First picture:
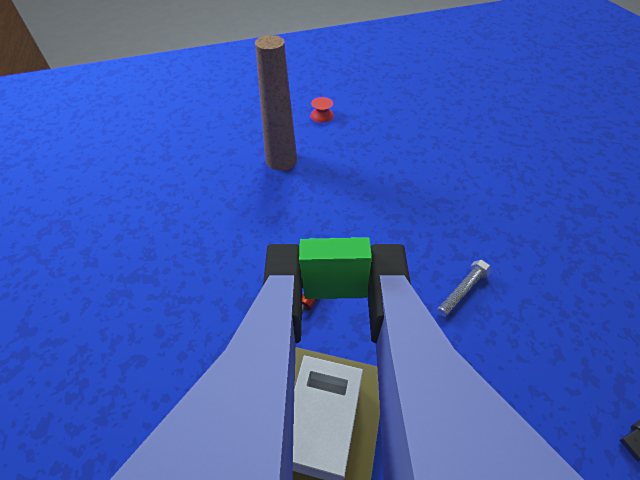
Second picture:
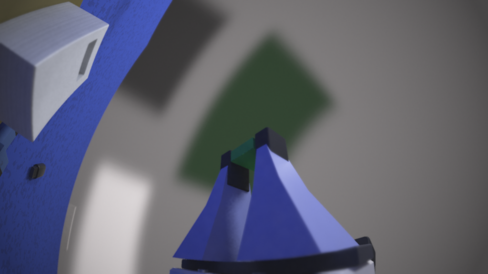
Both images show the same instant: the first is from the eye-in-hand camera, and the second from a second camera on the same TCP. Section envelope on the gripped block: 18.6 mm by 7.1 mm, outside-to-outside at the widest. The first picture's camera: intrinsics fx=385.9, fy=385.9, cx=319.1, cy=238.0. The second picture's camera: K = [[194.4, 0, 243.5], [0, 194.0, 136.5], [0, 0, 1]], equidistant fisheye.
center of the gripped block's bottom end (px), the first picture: x=335, y=288
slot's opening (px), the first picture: x=327, y=383
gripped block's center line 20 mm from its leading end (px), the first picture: x=335, y=248
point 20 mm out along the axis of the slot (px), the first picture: x=328, y=368
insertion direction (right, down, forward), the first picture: [0.00, 0.62, 0.79]
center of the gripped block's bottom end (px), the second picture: x=241, y=149
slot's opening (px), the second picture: x=85, y=60
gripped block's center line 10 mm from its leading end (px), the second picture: x=254, y=156
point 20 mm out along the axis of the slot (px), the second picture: x=122, y=81
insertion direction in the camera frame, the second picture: [-0.72, -0.43, -0.54]
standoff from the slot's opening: 89.0 mm
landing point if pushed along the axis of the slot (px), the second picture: x=85, y=62
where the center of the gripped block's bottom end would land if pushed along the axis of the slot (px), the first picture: x=329, y=383
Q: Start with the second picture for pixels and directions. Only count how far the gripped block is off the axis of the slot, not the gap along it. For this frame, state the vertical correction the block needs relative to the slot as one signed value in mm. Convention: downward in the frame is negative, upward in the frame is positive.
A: +0.9 mm
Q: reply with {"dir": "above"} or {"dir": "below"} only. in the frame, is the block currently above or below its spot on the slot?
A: {"dir": "below"}
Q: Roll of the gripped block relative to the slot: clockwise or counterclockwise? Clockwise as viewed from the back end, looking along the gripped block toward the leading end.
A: counterclockwise
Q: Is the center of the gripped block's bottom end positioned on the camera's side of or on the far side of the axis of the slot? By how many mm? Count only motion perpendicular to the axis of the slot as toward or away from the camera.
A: far side, 0.6 mm
